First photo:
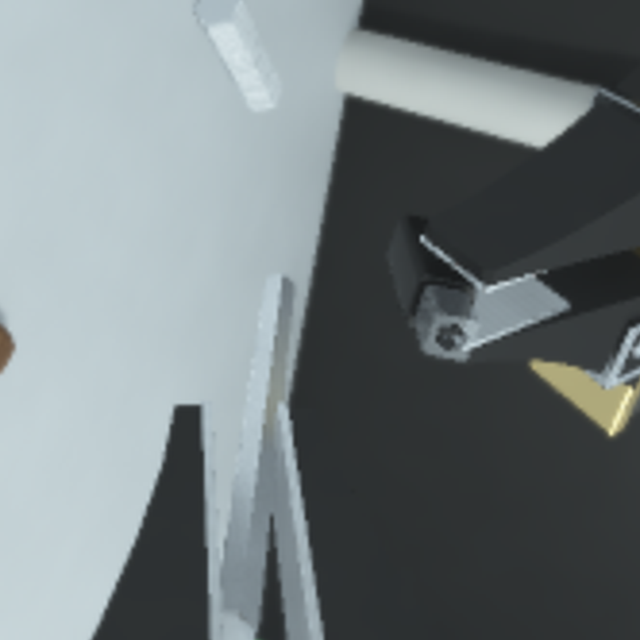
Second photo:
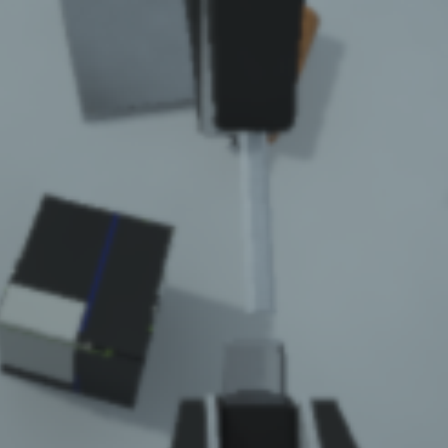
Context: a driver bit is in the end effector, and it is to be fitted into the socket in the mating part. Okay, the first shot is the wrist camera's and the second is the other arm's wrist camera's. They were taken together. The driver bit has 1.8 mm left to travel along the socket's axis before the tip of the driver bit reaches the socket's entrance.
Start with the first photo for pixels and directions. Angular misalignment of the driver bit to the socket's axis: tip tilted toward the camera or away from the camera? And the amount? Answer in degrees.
away, 3 deg
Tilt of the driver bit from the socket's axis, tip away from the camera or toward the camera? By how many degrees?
away, 3 deg
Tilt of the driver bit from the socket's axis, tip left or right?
right
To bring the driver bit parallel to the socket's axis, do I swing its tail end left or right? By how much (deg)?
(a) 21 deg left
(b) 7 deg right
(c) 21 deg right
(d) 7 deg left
b
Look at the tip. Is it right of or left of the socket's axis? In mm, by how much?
left, 26 mm
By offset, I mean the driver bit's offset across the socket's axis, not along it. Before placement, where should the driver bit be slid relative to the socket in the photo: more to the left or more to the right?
It should be slid more to the right.
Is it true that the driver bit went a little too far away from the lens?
No
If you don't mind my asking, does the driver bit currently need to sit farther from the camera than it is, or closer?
farther
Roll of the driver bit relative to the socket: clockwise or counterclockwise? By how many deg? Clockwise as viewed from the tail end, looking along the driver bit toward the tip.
Can't tell exactly from this view: probably between 2 deg clockwise and 26 deg counterclockwise. A closer look or another angle would help.
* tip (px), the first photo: [280, 285]
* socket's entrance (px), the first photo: [451, 337]
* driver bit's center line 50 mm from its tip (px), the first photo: [244, 555]
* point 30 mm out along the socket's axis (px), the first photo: [503, 490]
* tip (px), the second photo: [261, 314]
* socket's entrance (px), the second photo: [252, 341]
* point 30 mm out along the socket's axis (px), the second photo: [246, 131]
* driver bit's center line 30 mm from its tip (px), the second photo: [253, 150]
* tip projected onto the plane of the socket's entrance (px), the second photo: [261, 326]
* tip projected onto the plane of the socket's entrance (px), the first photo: [279, 278]
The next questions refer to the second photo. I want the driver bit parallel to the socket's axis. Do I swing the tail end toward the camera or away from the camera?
toward
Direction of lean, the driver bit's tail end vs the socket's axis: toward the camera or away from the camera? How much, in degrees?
away, 8 deg
